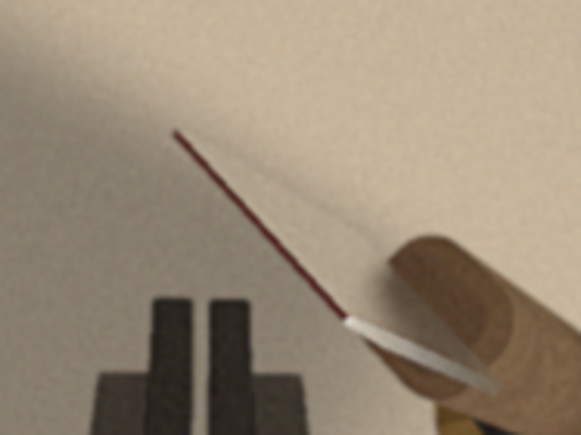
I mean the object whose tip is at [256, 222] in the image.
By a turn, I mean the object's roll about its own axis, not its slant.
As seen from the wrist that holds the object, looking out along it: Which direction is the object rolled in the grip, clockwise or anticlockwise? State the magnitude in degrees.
Clockwise, 29°
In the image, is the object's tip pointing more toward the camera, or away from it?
Toward
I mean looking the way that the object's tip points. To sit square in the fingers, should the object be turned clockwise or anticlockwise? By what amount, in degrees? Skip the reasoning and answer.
Anticlockwise, 29°
